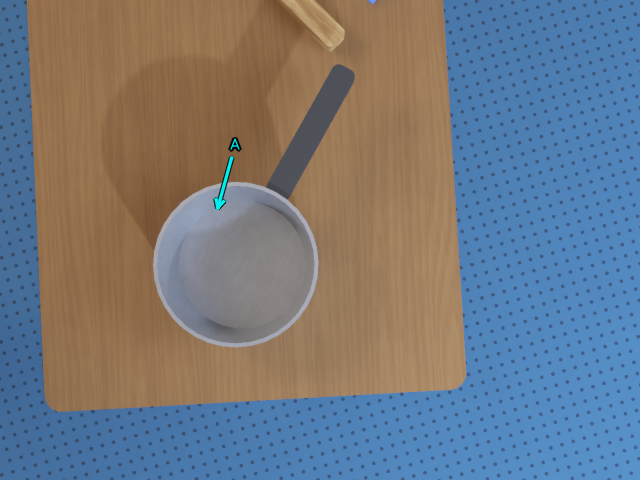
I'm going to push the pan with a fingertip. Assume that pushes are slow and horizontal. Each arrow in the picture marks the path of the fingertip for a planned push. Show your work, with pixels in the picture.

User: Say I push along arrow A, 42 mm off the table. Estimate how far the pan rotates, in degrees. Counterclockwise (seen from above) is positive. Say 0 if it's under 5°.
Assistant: Center of mass: (244, 257)
Path: (231, 157) to (217, 207)
Looking along the push, its line passes 34 mm right of the center of mass.
Pushing on the right turns it counterclockwise.
Answer: 13
